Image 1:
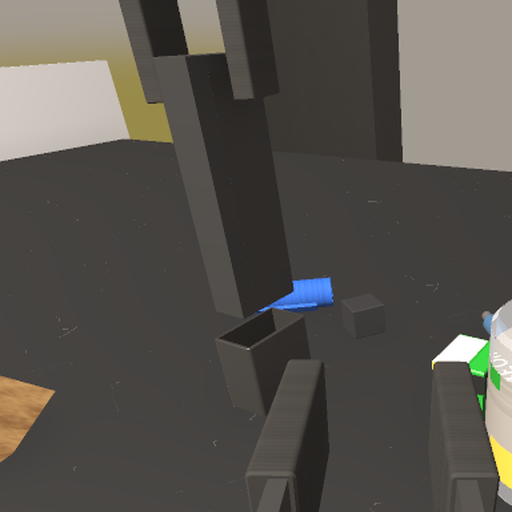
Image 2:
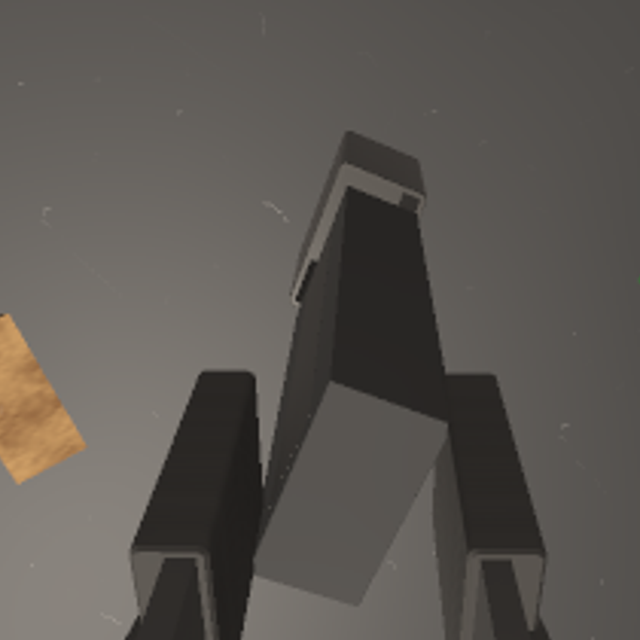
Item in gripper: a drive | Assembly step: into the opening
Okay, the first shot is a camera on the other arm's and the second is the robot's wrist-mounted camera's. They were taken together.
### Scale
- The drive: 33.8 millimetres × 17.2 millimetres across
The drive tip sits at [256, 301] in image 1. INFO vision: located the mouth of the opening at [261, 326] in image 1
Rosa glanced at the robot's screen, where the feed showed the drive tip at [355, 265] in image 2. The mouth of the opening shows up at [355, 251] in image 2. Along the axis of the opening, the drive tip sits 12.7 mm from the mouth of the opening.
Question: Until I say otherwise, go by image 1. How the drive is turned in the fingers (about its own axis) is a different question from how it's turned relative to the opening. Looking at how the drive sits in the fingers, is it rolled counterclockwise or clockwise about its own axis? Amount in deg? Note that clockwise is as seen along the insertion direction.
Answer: clockwise, 22°
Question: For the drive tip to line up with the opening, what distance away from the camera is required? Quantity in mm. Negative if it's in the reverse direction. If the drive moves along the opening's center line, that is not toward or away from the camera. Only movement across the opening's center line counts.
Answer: -1
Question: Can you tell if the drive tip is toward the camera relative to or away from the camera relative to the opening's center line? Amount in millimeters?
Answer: away, 1 mm
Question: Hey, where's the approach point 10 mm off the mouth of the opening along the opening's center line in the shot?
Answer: [257, 307]
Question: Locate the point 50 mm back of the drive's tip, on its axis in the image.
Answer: [233, 189]
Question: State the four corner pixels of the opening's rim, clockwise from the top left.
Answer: [218, 338], [271, 308], [301, 315], [249, 347]
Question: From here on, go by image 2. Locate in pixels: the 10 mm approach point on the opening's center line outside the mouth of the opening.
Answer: [355, 265]
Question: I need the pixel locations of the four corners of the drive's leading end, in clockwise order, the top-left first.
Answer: [347, 184], [417, 213], [362, 338], [296, 314]
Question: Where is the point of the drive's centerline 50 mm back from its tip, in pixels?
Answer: [351, 355]
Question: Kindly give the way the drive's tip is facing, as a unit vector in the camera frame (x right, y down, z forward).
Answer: [-0.01, -0.51, 0.86]
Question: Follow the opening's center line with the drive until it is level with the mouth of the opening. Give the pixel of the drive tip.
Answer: [355, 248]
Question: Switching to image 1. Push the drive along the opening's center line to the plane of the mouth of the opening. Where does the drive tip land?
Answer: [261, 325]
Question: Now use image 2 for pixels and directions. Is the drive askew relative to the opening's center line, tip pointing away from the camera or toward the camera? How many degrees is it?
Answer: 0°
